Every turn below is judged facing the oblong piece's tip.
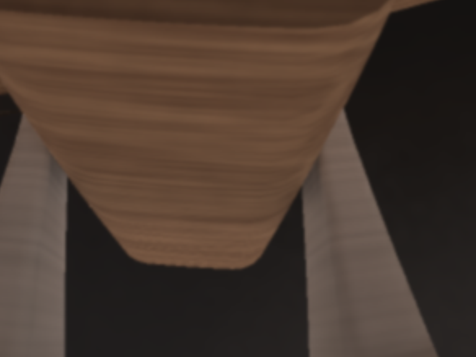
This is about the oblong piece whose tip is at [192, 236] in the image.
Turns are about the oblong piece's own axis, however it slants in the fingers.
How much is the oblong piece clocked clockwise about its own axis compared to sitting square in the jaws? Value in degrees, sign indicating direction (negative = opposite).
-5
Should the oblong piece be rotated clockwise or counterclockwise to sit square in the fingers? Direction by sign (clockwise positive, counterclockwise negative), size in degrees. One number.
5
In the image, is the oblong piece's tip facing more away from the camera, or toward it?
away
